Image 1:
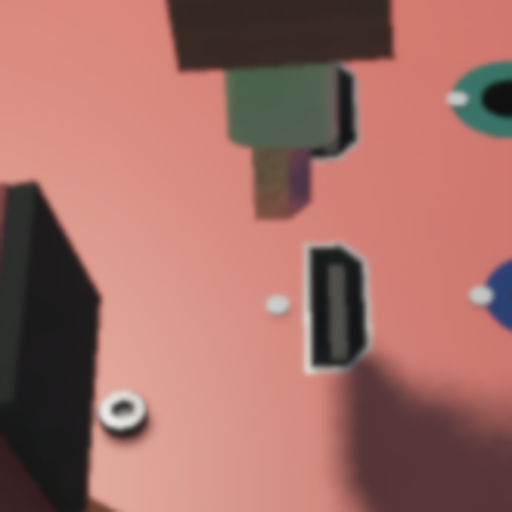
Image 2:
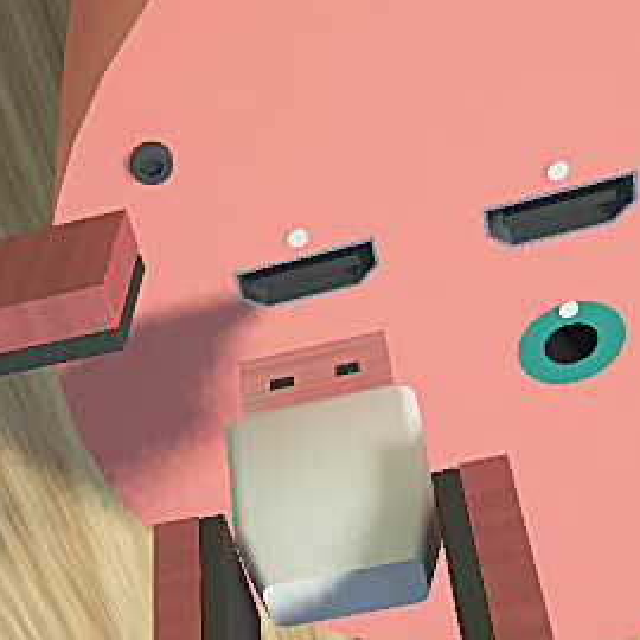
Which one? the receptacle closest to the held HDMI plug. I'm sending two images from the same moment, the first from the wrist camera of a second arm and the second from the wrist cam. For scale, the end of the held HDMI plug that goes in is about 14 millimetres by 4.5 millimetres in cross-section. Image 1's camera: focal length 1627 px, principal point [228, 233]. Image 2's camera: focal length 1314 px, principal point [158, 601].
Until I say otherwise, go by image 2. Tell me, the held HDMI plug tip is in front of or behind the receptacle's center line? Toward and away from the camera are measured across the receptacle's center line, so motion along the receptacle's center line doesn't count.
In front
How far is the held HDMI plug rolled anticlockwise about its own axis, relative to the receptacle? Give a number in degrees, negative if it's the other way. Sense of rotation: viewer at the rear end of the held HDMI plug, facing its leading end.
-1.1
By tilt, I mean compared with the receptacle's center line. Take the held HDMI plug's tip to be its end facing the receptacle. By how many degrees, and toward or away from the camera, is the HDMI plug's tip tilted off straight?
2.9 degrees, toward the camera.
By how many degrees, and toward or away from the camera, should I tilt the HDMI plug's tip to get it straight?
2.9 degrees, away from the camera.
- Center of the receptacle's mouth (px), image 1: [337, 304]
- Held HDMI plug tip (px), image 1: [284, 162]
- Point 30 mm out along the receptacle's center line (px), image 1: [320, 41]
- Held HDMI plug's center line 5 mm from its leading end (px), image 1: [283, 115]
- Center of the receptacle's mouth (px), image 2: [307, 276]
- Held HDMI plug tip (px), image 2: [314, 361]
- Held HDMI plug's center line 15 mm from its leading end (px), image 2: [330, 477]
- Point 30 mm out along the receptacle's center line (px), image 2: [333, 477]
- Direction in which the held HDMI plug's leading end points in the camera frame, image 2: [-0.02, -0.80, 0.60]
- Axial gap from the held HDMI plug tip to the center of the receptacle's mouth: 17.7 mm
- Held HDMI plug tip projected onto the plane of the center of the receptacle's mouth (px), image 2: [300, 250]
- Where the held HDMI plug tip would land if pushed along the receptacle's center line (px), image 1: [297, 306]
